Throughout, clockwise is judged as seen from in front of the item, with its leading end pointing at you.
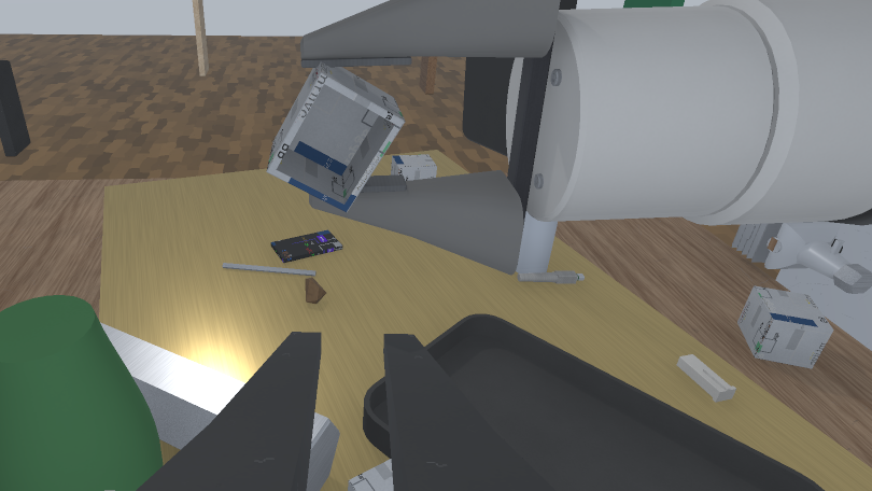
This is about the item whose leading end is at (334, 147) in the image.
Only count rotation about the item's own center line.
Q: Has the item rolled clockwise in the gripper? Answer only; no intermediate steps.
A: Yes
